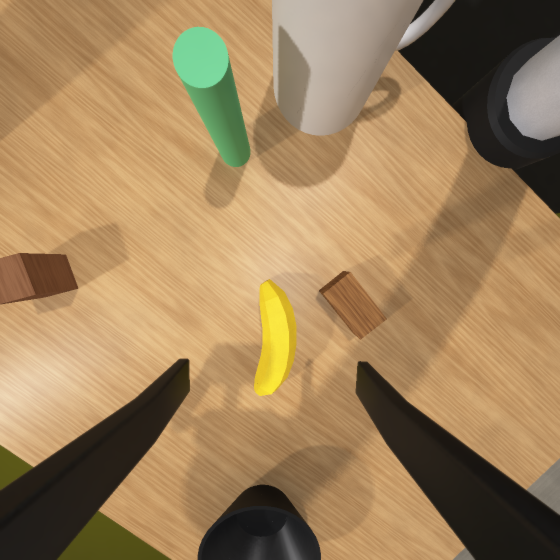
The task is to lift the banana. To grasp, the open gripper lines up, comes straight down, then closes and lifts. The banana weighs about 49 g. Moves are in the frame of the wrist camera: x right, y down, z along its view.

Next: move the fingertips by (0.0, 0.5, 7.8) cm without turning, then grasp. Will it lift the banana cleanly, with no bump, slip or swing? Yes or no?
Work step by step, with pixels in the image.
Open fingertips: (228, 339) and (323, 341)
Their height above the table: 0.8 cm
Way in: clear.
The fingers overlap it by 1.9 cm from their tips.
Width at the pads: 3.1 cm
Once gripped, the pads press on it head-on.
Weight: about 49 g
Center of mass: (275, 342), 0.4 cm horizontally from the middle of where it's gripped
The pads can hold that.
Answer: Yes

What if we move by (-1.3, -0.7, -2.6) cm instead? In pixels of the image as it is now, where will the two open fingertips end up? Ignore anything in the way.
(126, 389) and (348, 392)

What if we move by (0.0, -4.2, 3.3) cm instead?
(211, 291) and (338, 294)
